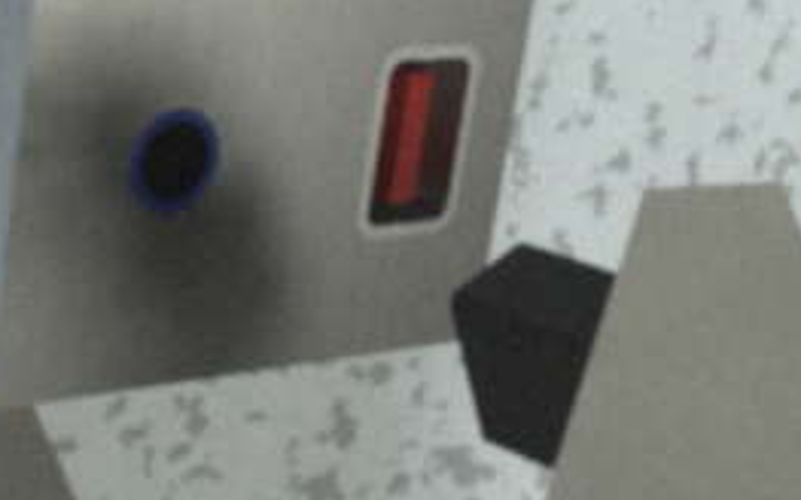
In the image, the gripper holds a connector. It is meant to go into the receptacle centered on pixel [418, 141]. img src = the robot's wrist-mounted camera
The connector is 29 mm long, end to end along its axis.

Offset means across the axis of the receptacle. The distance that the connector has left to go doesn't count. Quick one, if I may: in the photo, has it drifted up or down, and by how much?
Down, 10.3 mm
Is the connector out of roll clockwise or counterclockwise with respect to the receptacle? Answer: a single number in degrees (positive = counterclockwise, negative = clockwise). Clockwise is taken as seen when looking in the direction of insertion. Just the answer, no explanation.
+25.2
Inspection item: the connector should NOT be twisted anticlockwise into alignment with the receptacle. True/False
True
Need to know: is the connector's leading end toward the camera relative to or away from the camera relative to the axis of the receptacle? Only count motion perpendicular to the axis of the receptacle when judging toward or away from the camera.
toward
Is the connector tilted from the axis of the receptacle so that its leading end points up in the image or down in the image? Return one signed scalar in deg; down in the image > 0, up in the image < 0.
+5.2
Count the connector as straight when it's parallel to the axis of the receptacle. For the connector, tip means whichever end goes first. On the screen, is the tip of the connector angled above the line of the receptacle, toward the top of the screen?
No
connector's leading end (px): [502, 341]
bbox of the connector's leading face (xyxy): [444, 235, 557, 447]
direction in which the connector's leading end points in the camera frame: [-0.62, -0.23, 0.75]
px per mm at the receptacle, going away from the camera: 9.2
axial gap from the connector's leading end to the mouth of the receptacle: 19.5 mm
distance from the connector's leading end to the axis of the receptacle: 11.2 mm
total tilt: 5.2°
